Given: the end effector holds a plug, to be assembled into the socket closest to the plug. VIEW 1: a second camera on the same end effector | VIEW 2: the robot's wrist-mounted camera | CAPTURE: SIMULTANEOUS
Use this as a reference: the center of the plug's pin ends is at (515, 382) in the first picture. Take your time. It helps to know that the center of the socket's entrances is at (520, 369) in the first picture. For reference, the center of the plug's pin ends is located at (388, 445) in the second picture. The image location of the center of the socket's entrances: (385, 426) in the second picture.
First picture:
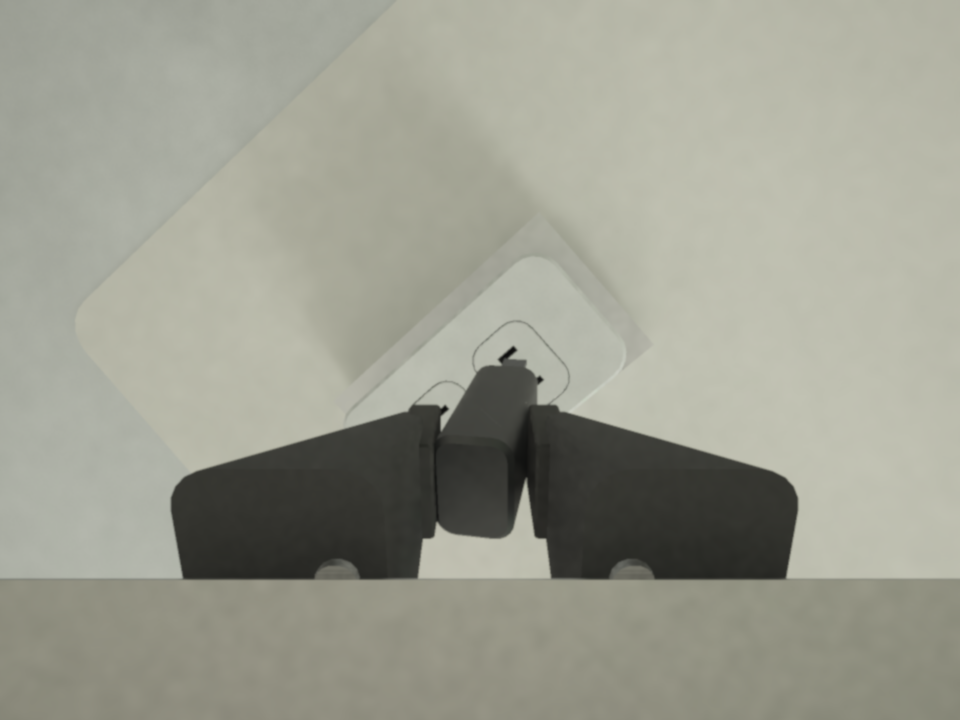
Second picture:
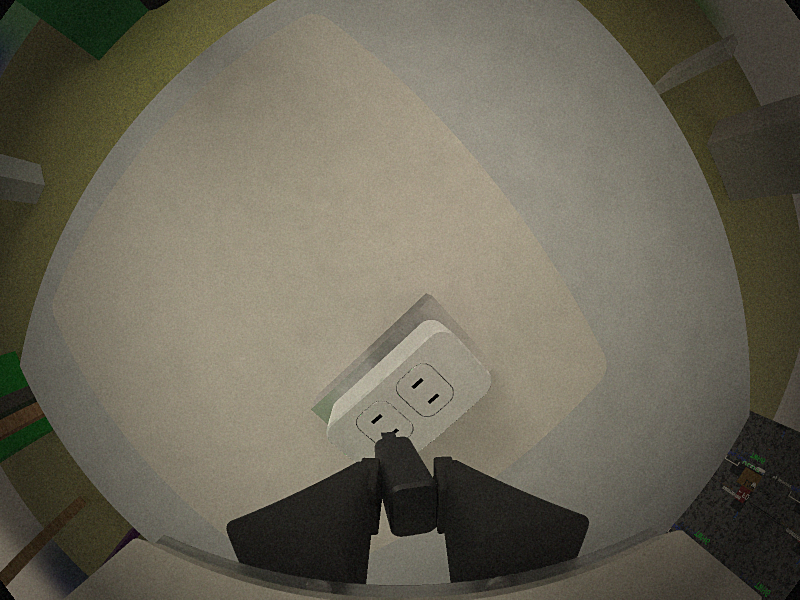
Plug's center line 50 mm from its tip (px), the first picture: (480, 471)
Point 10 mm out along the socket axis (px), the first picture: (519, 376)
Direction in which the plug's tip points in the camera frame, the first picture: [0.20, -0.33, 0.92]
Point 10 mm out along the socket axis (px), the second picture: (385, 435)
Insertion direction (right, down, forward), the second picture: [-0.08, -0.10, 0.99]
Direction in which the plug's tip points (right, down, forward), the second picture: [-0.18, 0.06, 0.98]
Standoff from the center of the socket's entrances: 19 mm
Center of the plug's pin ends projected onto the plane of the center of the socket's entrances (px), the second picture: (386, 426)
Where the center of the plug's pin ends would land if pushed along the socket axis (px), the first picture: (518, 369)

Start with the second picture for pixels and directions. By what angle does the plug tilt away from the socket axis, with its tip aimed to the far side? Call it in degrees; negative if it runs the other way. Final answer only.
9

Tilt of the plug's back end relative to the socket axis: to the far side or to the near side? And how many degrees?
Near side, 9°

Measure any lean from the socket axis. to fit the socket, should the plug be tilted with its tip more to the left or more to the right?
right

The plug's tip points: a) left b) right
a

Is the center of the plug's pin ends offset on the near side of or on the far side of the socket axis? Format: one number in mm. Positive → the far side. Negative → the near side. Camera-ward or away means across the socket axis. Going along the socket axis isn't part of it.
0

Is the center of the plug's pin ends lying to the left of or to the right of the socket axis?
Right

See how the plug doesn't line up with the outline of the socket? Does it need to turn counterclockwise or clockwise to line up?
counterclockwise

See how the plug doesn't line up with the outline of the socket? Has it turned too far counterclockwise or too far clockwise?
clockwise

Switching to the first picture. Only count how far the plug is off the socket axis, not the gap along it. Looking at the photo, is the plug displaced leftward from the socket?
Yes

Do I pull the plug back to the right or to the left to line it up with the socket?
right
